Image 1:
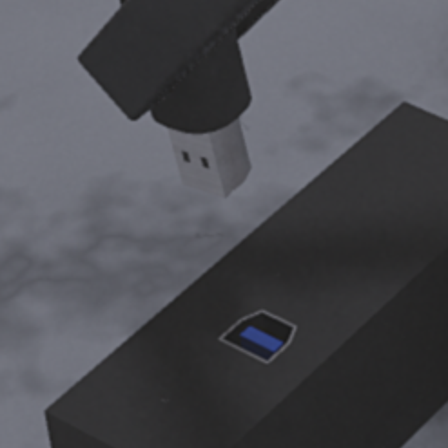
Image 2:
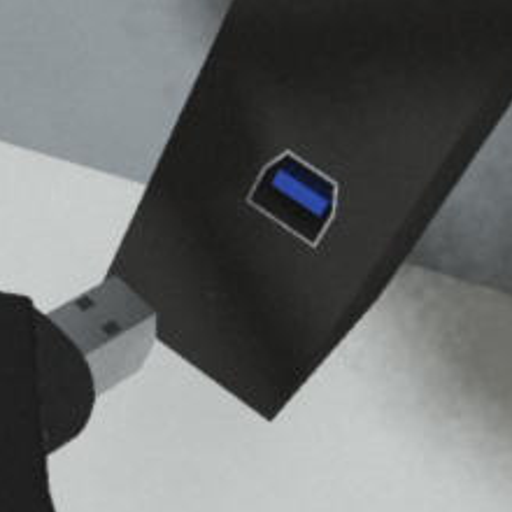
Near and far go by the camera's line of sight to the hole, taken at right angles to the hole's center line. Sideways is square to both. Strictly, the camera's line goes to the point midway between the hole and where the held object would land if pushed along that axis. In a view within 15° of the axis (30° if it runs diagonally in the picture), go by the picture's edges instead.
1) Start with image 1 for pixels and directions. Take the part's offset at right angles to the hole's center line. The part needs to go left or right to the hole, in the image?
Right
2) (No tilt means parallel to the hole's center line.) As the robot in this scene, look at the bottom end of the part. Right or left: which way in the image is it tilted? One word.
right
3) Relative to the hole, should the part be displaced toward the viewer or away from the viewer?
Toward the viewer
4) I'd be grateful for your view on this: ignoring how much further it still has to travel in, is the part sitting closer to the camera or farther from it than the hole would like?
farther
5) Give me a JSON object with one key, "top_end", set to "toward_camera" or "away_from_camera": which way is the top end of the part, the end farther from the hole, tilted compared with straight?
{"top_end": "away_from_camera"}
